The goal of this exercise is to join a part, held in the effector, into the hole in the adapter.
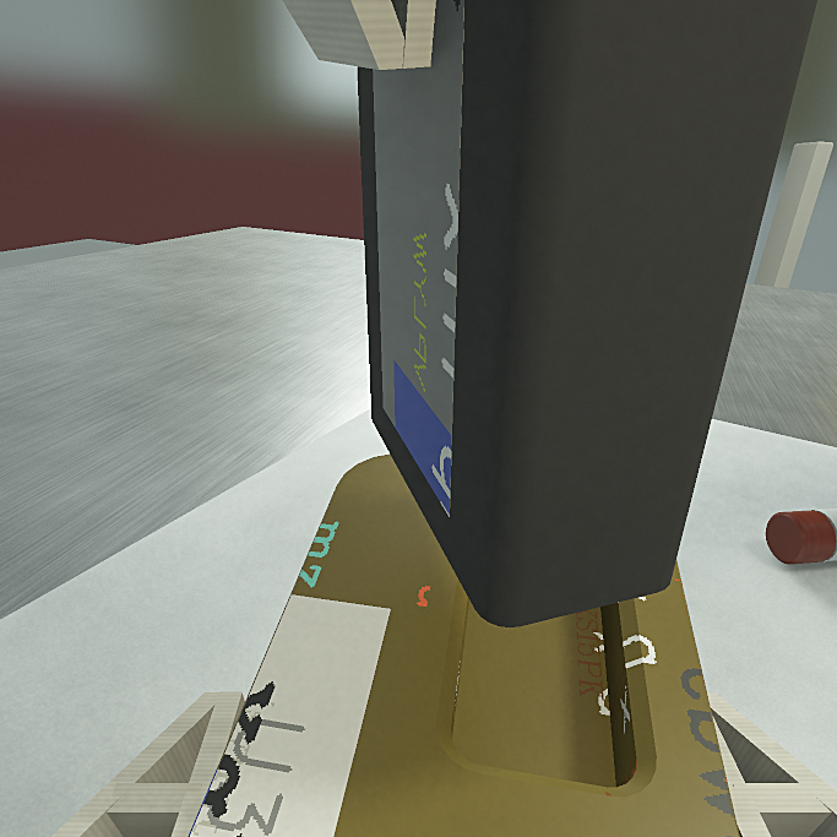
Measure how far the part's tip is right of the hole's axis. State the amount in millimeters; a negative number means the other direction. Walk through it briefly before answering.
Tip at [490, 489], hole at [544, 601]
Gap along the axis ≈ 15.2 mm
Pushed straight in, it lands at [479, 599]
Its miss has a component of 64.1 px left
Scale that way ≈ 9.73 px/mm
Offset = 64.1 / 9.73 = 6.6 mm
So: -6.6
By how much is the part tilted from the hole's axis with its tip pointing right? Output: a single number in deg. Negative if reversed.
2
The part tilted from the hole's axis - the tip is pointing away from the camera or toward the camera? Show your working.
If it were straight, the part would be seen about 49° from end-on
It's seen about 57° from end-on
Its back end leans 57 - 49 = 8° away from the camera, so its tip points toward the camera
So: Toward
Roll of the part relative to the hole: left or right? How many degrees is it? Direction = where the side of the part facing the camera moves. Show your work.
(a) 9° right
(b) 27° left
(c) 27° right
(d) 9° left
Across its tip, its midline runs from [423, 501] to [554, 477]
Matched to the hole, that would run from [420, 482] to [563, 496]
So it's rolled about 27° right
So: c
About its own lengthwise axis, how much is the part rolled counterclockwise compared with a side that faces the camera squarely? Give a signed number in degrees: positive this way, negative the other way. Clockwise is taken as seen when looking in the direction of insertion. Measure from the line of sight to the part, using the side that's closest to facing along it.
25
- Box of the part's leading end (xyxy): [378, 407, 660, 630]
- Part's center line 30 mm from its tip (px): [515, 118]
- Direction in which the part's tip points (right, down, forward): [0.00, 0.88, 0.47]
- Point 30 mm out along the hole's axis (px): [593, 345]
